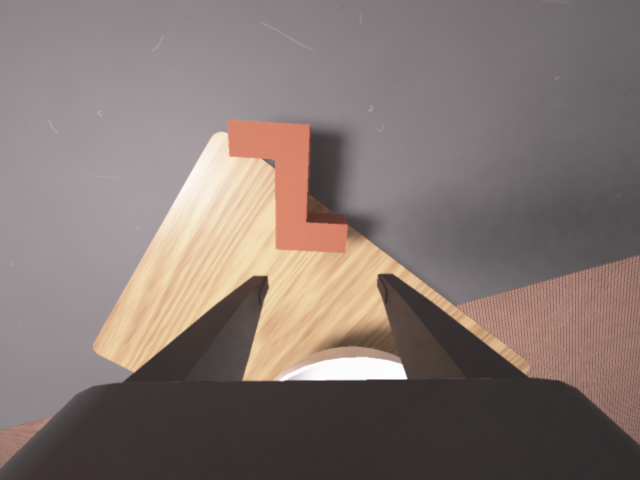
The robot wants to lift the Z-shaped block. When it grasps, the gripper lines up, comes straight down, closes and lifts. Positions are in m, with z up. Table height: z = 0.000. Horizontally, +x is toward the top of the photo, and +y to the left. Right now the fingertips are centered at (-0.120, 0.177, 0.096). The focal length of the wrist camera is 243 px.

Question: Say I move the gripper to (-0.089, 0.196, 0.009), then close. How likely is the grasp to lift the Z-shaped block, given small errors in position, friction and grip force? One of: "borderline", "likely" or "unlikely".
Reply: likely

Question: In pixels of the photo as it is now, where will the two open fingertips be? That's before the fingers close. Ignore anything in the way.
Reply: (263, 188) and (328, 187)

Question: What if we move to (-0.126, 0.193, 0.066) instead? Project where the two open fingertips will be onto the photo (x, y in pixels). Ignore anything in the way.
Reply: (250, 265) and (335, 264)

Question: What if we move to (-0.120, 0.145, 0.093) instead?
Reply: (336, 278) and (442, 277)

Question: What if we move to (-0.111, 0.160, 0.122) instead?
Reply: (298, 295) and (444, 293)

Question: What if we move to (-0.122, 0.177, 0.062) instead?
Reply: (280, 256) and (364, 255)
